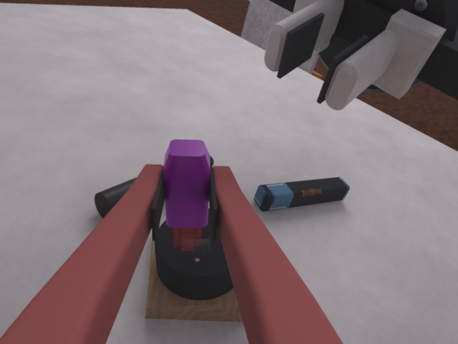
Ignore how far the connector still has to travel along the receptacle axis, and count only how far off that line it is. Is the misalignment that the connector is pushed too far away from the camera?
No
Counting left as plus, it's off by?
4.0 mm
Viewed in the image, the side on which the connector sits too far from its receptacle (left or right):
Left
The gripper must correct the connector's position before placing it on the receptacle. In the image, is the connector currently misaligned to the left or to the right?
To the left
